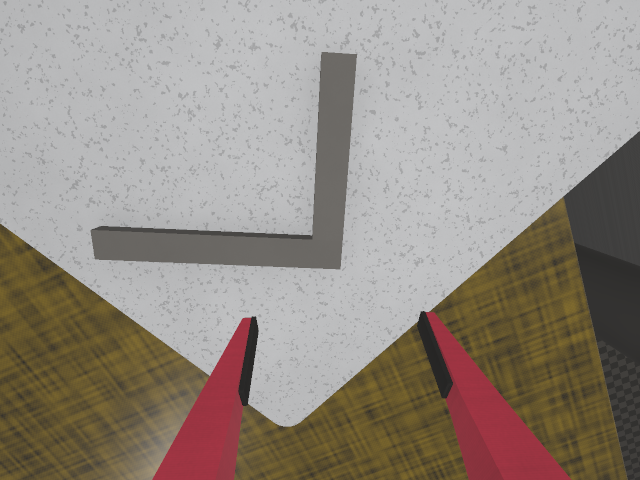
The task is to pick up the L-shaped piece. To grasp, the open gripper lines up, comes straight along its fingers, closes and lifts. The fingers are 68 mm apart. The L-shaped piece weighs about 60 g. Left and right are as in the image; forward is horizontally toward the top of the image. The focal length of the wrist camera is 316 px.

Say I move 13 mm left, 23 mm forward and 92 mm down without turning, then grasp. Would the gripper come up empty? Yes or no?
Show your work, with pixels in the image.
Open fingertips: [258, 221] and [358, 218]
Their height above the table: 8 mm
Way in: clear.
The fingers overlap it by 5 mm from their tips.
Width at the pads: 20 mm
Once gripped, the pads press on it head-on.
Weight: about 60 g
Center of mass: [264, 211]
The pads can hold that.
Answer: No

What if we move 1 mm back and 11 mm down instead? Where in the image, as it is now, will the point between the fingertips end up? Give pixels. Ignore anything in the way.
[336, 309]
